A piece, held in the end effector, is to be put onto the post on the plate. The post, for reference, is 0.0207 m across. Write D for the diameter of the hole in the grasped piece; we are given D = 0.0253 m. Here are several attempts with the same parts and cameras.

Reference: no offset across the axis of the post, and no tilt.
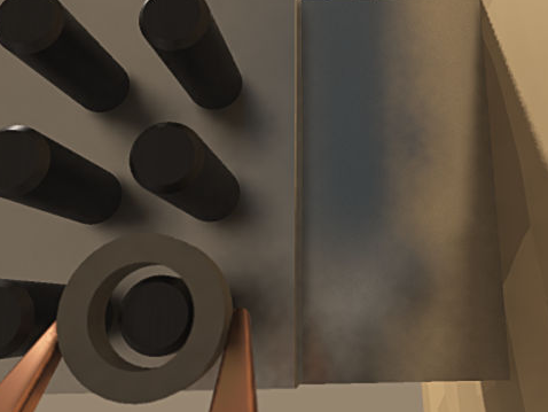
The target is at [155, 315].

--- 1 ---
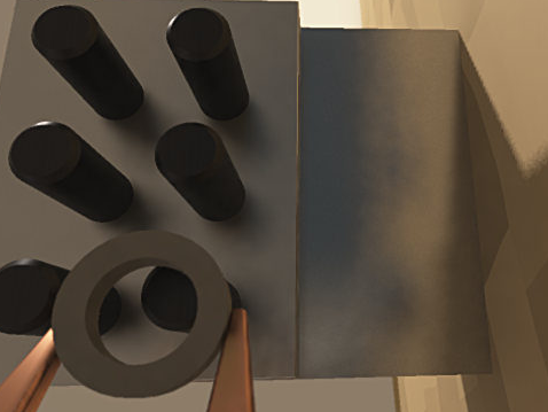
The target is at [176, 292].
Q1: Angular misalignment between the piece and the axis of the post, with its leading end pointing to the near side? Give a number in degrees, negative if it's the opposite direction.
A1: -2.1

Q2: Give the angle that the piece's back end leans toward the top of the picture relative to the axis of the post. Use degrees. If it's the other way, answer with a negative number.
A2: 6.0

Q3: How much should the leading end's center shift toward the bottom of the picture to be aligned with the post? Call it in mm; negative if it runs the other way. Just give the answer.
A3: -7.3
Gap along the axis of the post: 8.9 mm

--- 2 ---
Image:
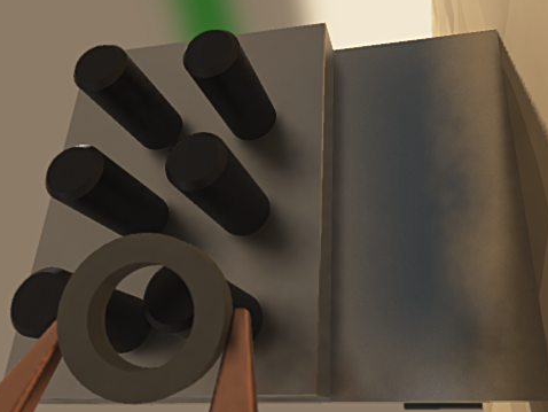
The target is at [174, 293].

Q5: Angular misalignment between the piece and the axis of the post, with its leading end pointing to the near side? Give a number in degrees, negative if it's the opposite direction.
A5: -12.5

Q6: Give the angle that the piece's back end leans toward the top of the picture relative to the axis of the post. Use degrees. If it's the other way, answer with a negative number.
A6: -7.3

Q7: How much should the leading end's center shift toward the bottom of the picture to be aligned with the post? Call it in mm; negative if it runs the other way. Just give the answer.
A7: -6.8
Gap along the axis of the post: 7.4 mm

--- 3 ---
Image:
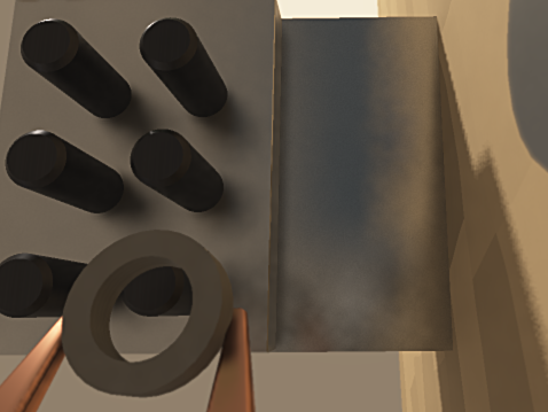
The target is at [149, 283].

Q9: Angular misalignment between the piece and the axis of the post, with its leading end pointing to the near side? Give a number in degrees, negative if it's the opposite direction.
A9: 7.4

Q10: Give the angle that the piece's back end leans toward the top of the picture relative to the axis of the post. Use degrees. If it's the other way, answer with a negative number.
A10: 12.5

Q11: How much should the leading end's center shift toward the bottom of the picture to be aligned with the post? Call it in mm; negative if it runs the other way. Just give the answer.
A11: -8.3
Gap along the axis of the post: 28.8 mm

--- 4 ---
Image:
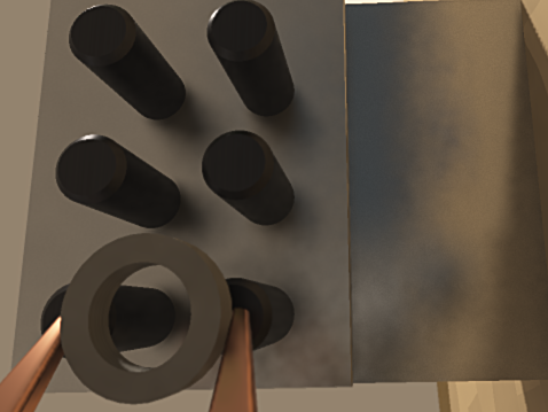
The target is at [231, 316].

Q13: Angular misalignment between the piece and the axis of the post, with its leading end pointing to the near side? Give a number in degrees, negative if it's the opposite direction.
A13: 3.6

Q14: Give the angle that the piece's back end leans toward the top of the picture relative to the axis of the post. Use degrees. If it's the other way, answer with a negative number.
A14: 0.0

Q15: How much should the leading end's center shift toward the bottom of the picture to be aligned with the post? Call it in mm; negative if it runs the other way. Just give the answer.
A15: 1.0
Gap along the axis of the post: 6.0 mm

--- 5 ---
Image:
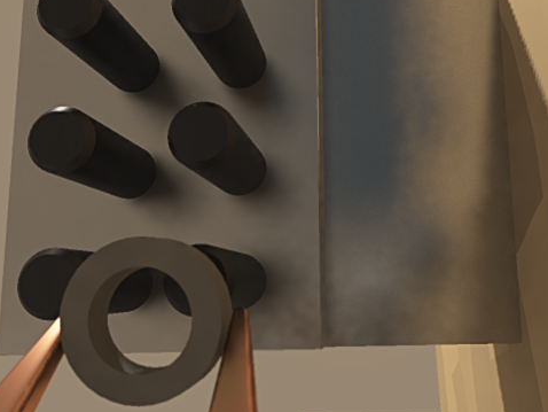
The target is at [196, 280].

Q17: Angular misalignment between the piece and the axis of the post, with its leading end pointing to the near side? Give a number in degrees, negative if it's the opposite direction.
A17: 2.1

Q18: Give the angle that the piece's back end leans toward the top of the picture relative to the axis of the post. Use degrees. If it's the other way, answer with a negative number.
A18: -3.4

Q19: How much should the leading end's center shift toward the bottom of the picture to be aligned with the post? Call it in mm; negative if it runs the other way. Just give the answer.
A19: -8.7
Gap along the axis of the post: 11.0 mm

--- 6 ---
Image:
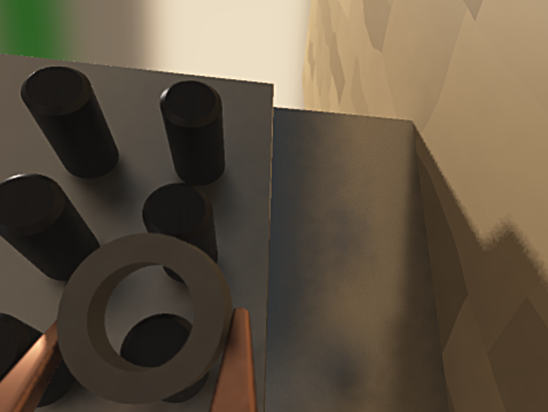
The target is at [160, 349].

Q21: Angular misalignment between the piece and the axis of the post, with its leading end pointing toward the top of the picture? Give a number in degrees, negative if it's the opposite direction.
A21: 15.0

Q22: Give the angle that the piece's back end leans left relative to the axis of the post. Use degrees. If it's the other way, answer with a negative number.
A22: 12.2

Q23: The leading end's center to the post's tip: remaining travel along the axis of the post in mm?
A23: Can't tell exactly when looking along the axis: about 4 to 19 mm. A side view would help.

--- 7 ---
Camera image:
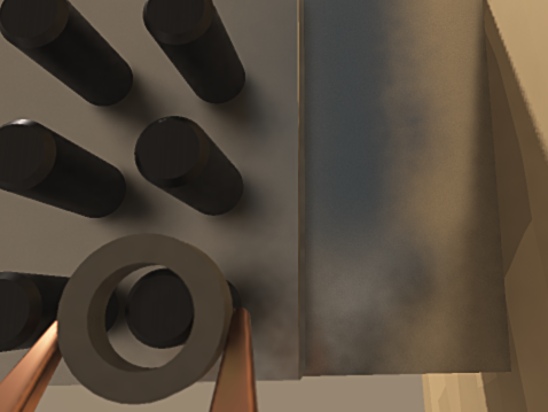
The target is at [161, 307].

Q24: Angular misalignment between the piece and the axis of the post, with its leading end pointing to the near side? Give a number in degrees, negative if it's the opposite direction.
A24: 0.0

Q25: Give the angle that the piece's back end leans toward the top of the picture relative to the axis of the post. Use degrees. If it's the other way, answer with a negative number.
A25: 0.1

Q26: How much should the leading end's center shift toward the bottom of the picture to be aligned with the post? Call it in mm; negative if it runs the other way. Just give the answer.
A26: -1.9
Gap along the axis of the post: 1.3 mm
